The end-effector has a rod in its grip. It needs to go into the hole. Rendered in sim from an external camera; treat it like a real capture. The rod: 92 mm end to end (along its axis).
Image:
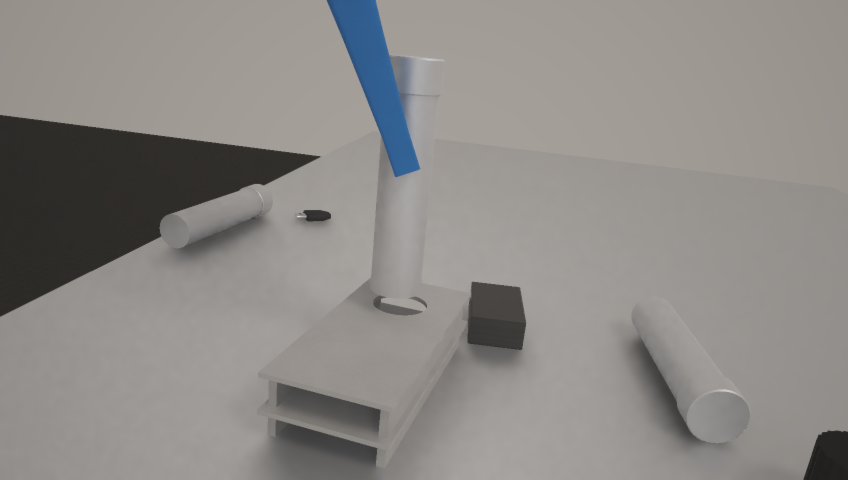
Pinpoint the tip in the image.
(395, 288)
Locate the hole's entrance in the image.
(400, 303)
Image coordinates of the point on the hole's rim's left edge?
(372, 301)
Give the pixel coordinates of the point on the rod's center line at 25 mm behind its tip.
(400, 230)
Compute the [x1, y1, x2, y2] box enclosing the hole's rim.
[372, 293, 426, 315]
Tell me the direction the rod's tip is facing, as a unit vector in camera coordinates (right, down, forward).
[-0.09, 0.95, 0.29]
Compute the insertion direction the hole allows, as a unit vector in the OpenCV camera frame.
[-0.10, 0.95, 0.30]
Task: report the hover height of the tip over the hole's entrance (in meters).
0.0088 m
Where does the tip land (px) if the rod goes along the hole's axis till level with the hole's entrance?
(393, 308)
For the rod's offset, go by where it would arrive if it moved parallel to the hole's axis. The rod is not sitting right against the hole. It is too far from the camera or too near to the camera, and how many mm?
Too near to the camera, by 5.4 mm.
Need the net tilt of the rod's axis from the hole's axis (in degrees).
1 degree
